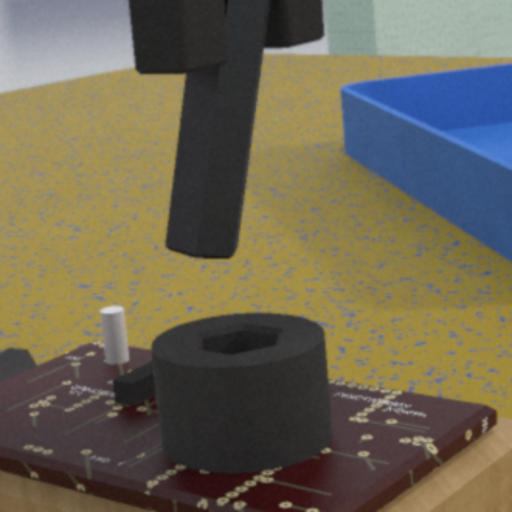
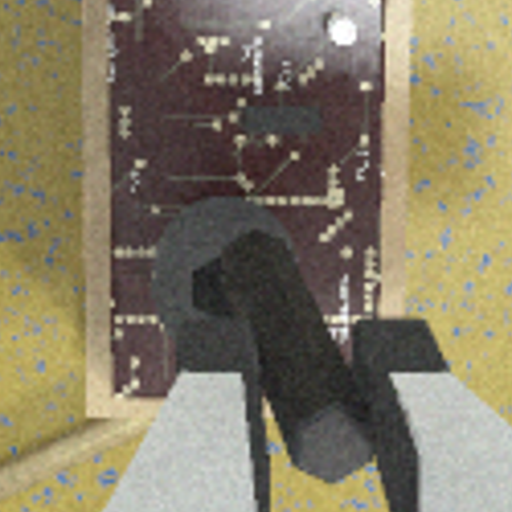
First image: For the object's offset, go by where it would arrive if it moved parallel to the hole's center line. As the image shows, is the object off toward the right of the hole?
No

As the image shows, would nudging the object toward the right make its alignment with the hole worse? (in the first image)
No

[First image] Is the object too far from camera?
Yes

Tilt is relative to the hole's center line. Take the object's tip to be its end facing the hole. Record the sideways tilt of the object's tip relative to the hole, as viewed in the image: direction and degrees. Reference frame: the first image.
Left, 13°
